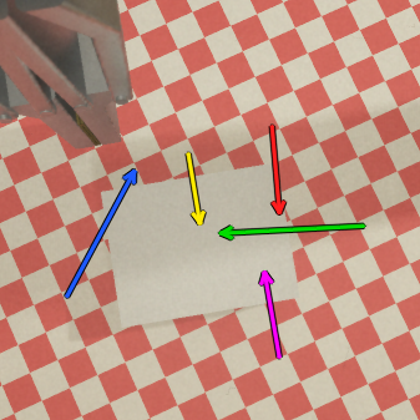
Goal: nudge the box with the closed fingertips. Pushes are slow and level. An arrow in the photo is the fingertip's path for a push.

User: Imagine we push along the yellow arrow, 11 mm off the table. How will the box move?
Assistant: It slides along with almost no turn.

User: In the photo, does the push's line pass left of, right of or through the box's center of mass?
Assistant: Through it

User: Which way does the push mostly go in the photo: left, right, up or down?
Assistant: down

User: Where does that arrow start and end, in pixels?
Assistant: From [188, 154] to [199, 223]
